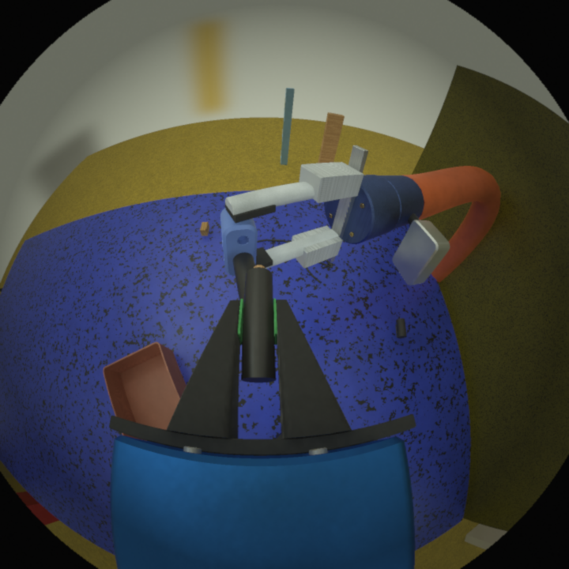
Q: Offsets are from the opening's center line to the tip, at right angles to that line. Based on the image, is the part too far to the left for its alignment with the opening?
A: No
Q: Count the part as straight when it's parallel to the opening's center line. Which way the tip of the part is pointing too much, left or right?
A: It points too much to the right.
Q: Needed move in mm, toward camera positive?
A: 2 mm
